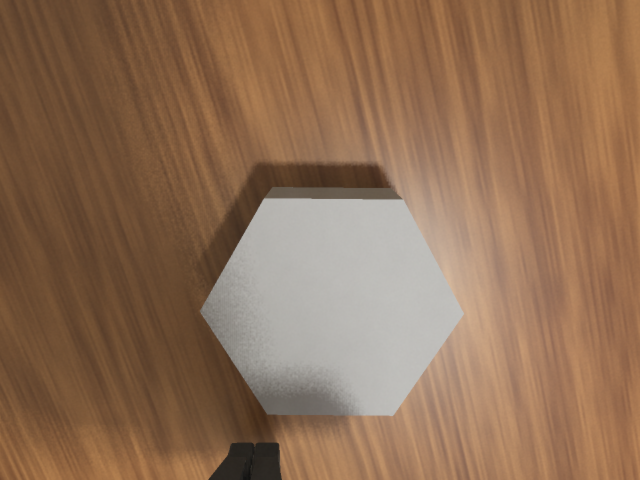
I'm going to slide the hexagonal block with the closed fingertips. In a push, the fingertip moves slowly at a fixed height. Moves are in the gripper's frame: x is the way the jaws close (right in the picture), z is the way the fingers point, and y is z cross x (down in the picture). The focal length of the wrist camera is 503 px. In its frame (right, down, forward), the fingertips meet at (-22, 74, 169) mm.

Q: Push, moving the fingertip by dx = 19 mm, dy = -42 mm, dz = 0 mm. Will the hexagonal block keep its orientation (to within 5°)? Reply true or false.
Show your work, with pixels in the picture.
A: The push goes from (255, 458) to (311, 340).
In the picture, it goes mostly up.
The center of mass is at (331, 298).
The push's line passes through the center of mass.
Pushing up, through the center of mass, slides it with almost no turn.
Answer: true
